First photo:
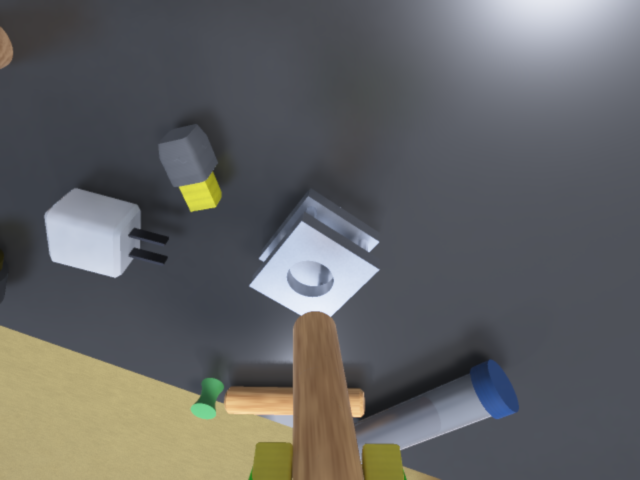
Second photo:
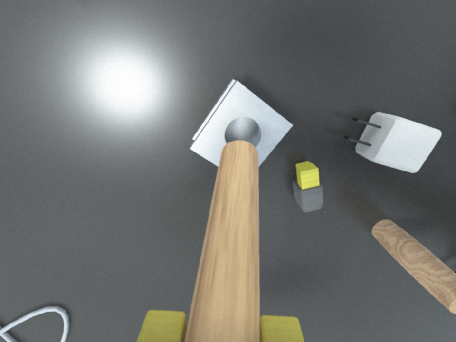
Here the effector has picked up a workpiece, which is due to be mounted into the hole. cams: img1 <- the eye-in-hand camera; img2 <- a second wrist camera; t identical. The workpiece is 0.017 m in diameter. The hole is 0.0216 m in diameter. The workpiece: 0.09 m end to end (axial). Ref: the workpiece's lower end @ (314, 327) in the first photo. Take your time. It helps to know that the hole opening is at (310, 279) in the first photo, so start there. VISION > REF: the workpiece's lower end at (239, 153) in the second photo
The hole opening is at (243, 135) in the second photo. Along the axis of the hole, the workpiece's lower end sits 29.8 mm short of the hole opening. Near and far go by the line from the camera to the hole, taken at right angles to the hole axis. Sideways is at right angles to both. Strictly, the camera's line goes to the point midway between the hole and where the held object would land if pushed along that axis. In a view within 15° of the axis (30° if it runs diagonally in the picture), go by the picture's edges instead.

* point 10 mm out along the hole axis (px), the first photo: (307, 294)
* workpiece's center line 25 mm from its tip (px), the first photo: (317, 362)
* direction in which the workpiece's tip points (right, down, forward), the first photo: [-0.05, -0.30, 0.95]
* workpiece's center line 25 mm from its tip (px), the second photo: (236, 193)
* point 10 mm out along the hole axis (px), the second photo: (245, 140)
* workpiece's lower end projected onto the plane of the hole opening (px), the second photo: (233, 136)
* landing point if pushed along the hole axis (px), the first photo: (322, 279)
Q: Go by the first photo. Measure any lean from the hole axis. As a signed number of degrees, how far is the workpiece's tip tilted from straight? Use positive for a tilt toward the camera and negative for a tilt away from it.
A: -19°
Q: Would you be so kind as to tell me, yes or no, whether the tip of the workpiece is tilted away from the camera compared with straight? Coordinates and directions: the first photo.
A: Yes
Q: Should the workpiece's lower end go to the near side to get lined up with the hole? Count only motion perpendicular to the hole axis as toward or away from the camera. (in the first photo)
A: no
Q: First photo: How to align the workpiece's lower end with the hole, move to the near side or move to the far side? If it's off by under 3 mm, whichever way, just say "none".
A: none
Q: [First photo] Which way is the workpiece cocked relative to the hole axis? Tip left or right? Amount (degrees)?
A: 6 deg left
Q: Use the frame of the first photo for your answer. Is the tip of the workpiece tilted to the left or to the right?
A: The tip is tilted to the left.
